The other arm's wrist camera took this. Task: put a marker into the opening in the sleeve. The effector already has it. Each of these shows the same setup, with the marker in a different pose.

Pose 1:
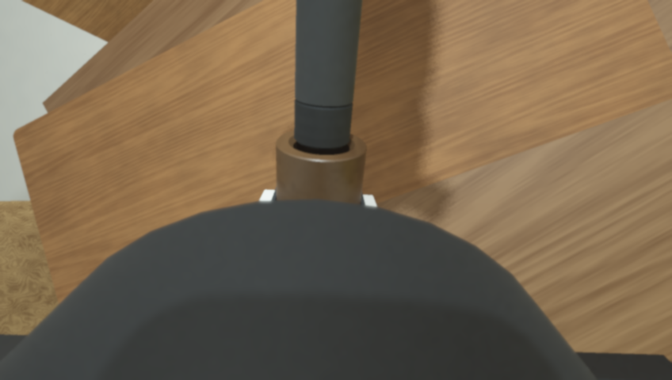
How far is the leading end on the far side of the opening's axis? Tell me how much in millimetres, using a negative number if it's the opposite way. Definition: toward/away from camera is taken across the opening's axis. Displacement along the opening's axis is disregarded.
0.0
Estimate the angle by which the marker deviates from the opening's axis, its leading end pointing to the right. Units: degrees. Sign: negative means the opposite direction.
0
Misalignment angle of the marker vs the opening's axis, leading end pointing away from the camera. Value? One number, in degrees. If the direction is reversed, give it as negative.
0
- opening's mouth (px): (321, 142)
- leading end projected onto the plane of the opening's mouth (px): (321, 142)

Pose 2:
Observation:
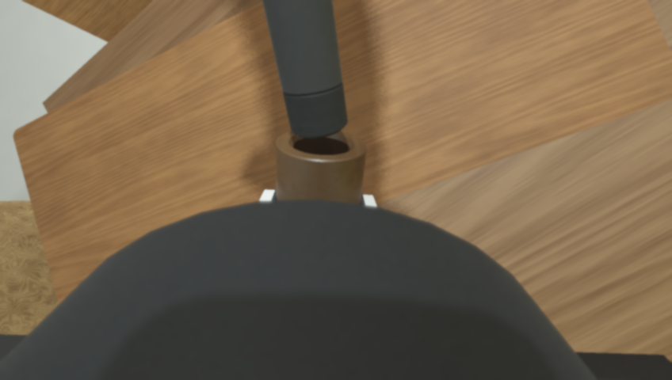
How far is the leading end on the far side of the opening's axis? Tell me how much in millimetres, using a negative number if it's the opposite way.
-1.6
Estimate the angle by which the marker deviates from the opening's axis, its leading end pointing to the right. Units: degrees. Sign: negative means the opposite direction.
12
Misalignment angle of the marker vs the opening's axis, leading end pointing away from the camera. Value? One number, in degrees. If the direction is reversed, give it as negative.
4
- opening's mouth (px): (321, 142)
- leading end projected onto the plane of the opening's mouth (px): (319, 144)

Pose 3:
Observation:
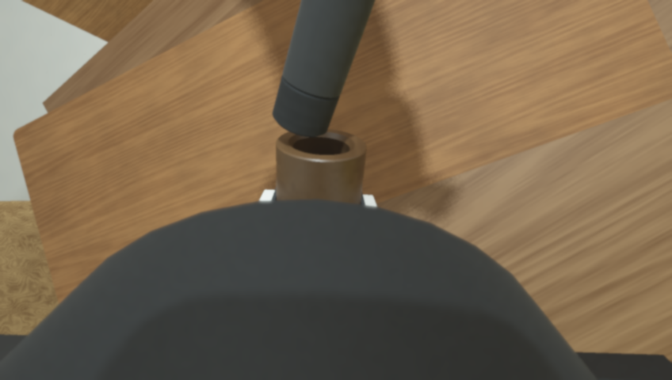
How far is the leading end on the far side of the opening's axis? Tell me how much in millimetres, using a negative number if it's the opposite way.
-0.3
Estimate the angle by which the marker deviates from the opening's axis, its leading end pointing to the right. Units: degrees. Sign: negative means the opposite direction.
-15
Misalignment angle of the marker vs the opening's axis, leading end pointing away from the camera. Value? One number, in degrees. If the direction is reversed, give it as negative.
9
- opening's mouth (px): (321, 142)
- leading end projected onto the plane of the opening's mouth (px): (299, 141)

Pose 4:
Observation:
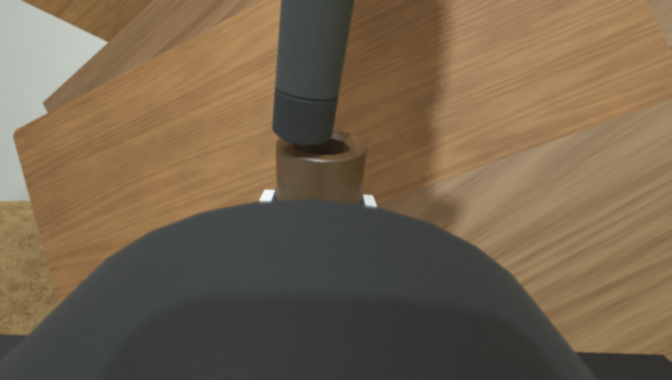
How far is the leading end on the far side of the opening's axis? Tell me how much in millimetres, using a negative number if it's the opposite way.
-6.8
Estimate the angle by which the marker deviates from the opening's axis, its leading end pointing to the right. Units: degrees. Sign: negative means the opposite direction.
-5
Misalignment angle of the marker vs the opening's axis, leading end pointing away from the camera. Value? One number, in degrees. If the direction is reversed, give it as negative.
4
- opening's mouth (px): (321, 142)
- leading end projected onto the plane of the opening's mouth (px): (301, 149)

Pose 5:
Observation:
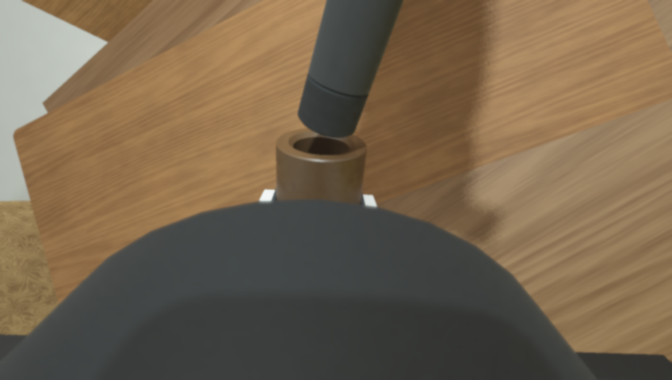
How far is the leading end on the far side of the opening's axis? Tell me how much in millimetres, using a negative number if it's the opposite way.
-5.5
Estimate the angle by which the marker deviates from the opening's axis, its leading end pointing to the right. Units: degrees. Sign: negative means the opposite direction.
-13
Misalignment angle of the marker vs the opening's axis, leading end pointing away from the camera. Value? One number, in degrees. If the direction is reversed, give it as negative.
8
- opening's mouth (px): (321, 142)
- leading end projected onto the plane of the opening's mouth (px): (324, 149)

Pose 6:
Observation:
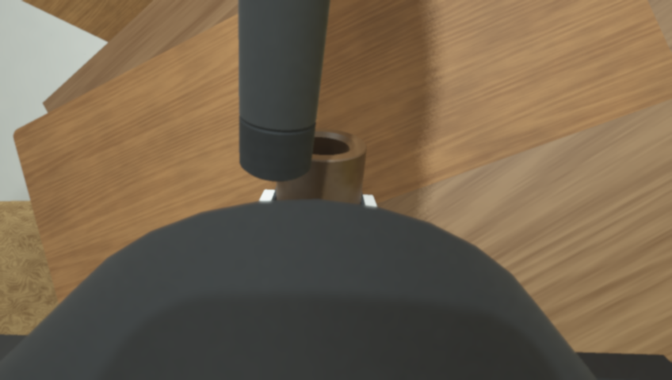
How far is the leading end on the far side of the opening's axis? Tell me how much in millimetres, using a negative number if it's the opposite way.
-23.6
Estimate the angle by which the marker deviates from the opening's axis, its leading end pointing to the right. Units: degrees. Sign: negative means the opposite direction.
-4
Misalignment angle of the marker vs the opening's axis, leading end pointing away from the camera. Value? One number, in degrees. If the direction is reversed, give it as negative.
5
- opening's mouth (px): (321, 142)
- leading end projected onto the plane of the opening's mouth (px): (275, 174)

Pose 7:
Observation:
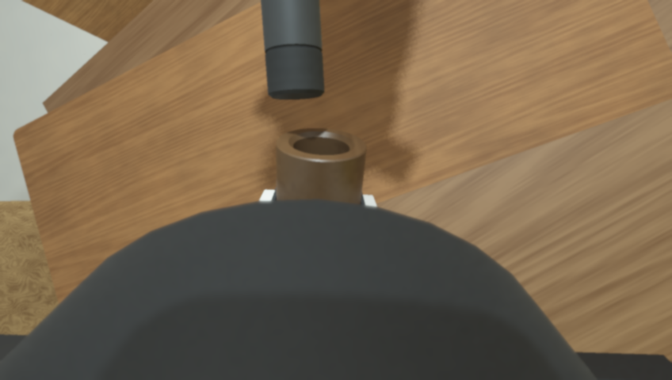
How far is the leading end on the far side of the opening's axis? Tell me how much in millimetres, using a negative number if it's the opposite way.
4.9
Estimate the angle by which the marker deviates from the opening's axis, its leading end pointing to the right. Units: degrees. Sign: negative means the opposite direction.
6
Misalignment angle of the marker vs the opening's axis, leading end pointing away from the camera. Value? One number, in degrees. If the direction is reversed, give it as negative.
-21
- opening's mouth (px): (321, 142)
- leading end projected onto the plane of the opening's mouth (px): (296, 135)

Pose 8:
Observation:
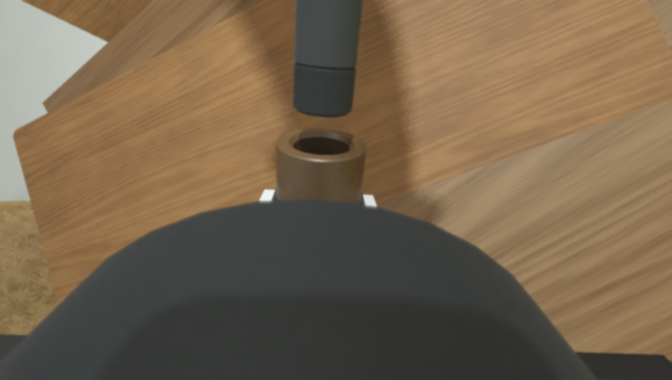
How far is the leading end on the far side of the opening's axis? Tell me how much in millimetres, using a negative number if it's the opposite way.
-2.2
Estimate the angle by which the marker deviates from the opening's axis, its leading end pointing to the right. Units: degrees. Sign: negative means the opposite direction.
-1
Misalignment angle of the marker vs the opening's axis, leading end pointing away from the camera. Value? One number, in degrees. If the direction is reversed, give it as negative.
-2
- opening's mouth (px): (321, 142)
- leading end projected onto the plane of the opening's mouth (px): (320, 144)
